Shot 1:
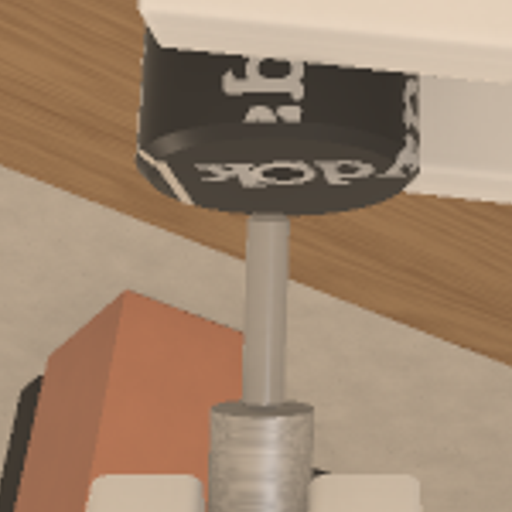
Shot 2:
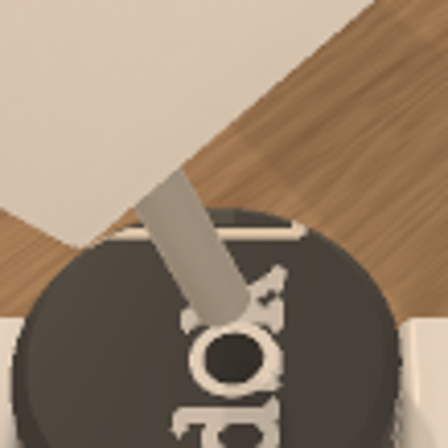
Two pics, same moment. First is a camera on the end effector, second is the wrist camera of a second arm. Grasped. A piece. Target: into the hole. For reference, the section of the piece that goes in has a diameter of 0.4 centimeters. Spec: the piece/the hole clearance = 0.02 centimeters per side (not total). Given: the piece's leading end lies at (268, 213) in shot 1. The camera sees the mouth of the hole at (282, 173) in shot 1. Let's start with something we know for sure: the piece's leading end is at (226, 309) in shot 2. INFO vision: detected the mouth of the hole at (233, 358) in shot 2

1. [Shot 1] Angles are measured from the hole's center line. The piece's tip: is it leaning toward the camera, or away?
toward

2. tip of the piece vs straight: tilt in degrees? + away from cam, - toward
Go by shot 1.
-19.3°

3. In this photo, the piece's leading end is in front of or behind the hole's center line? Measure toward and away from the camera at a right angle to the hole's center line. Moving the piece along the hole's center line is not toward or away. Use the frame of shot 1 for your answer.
behind
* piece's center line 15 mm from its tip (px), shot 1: (263, 375)
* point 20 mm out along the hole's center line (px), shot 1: (276, 387)
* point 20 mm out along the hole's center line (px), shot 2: (222, 167)
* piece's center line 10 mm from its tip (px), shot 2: (172, 214)
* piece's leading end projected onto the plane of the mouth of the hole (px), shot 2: (228, 342)
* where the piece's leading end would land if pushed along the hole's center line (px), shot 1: (270, 175)
